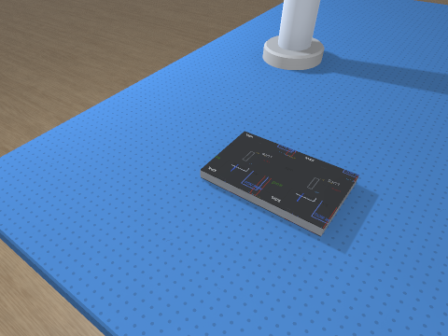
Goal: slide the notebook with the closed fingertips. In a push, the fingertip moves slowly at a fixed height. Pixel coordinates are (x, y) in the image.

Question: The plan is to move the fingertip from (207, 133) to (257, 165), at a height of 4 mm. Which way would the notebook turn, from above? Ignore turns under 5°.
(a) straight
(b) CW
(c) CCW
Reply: a

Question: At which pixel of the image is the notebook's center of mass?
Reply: (277, 176)

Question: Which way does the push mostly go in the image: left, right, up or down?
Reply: right
